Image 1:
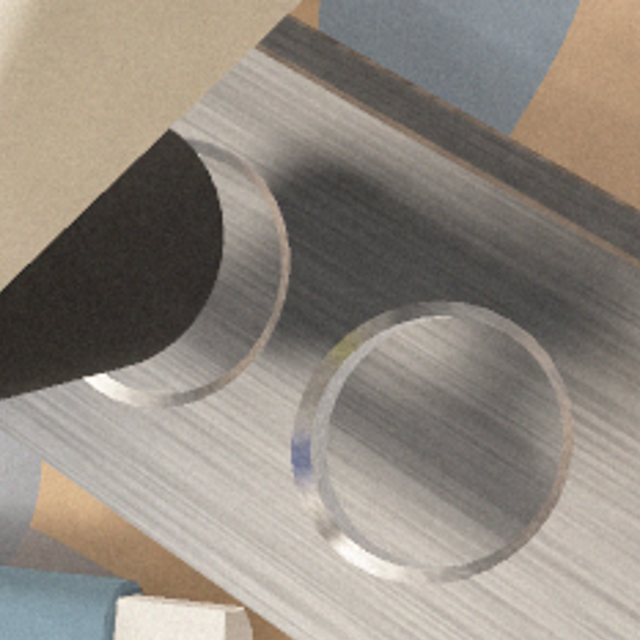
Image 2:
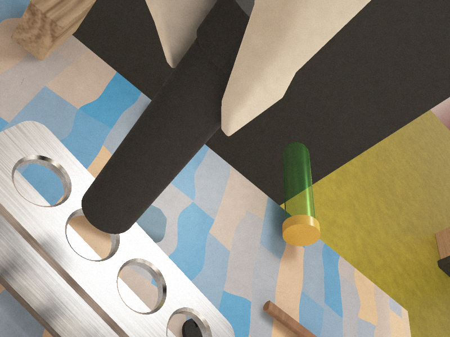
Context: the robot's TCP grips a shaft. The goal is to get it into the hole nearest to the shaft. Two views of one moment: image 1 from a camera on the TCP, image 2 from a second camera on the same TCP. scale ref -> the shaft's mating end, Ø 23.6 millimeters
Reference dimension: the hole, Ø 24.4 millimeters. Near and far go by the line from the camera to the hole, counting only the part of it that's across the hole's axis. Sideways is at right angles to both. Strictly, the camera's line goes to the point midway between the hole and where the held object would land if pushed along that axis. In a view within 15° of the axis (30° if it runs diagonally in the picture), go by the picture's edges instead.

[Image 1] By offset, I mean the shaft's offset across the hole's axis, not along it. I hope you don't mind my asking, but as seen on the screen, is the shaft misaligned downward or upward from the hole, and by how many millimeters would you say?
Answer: Upward, 2.8 mm
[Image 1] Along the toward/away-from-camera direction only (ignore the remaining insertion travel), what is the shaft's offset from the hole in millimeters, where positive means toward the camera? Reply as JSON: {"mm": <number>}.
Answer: {"mm": 5.1}
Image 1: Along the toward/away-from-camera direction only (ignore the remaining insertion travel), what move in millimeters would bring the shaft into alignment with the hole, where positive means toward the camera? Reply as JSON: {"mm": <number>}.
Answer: {"mm": -5.1}
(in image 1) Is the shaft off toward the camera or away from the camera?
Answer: toward the camera
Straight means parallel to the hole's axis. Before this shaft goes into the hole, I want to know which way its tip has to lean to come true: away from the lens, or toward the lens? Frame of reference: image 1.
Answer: Toward the lens
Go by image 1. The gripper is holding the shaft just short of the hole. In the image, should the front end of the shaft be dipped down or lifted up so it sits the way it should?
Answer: down
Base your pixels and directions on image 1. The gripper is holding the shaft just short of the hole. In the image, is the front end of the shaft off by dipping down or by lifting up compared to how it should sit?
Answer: up
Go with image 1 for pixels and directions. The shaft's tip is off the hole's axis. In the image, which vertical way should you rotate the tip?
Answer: Down
